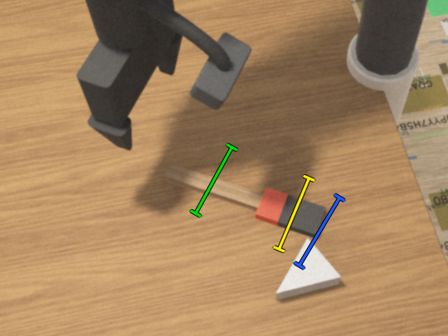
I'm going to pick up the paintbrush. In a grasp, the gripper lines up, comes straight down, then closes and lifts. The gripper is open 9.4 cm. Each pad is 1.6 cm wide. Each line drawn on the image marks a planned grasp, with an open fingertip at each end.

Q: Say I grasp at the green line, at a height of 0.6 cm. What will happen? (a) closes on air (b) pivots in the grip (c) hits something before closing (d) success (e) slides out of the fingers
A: d
